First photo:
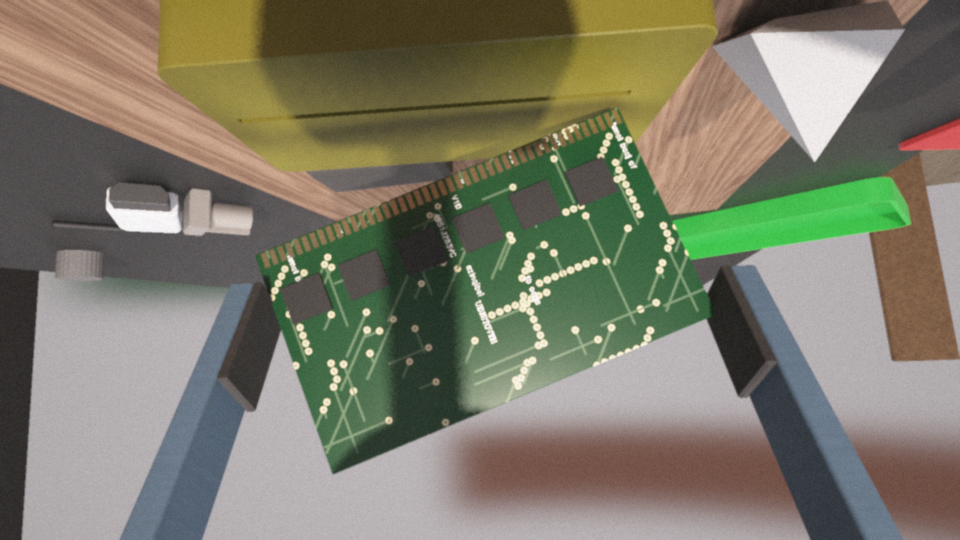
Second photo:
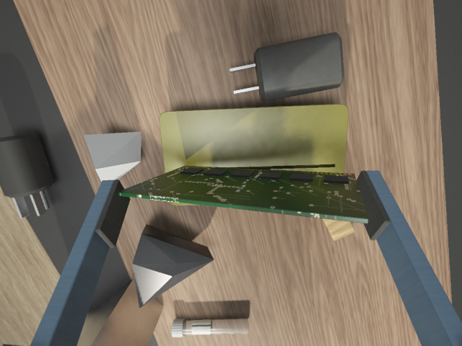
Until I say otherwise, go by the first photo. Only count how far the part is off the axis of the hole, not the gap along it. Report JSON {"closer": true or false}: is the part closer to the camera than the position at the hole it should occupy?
{"closer": false}
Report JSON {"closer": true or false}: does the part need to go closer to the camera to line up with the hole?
{"closer": true}
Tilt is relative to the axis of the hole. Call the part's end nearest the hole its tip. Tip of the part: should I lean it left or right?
Right.
